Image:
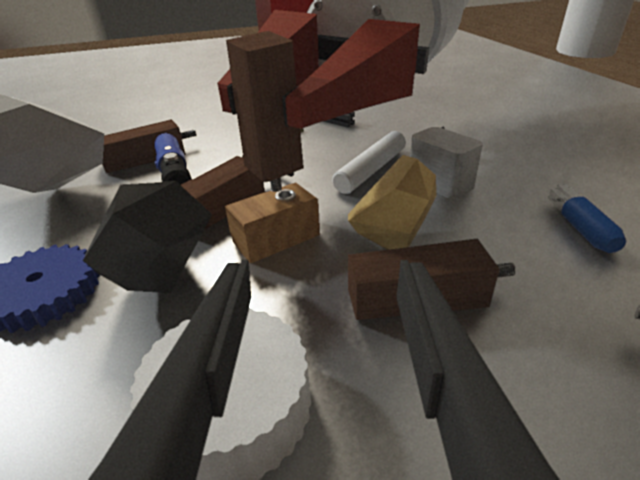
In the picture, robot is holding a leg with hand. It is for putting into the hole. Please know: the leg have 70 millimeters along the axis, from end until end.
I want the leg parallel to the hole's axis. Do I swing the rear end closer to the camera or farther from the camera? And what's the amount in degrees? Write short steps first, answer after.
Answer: Tip at (276, 189)
50 mm back along its center line: (264, 90)
If it were straight, that would be at (264, 87)
The difference has a component of 2.6 px closer to the camera
At about 0.68 px/mm, that's 2.6 / 0.68 = 3.8 mm
Its rear end leans asin(3.8 / 50) = 4° that way, so its tip points farther from the camera
=> Farther, 4 deg
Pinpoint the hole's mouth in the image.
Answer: (285, 194)
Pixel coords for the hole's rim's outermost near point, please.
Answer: (285, 197)
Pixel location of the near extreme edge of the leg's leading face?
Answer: (276, 192)
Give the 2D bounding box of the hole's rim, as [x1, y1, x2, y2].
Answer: [278, 190, 292, 197]
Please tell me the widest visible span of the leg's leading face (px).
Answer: 12 px
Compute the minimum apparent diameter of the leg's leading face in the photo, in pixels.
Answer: 6 px
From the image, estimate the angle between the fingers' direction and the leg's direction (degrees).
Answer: 90 deg
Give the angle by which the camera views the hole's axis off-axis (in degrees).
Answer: 61 deg
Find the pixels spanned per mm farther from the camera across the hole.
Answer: 1.0
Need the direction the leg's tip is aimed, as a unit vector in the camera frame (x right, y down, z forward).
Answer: [0.03, 0.76, 0.64]
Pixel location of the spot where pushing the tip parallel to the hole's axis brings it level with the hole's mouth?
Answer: (277, 195)
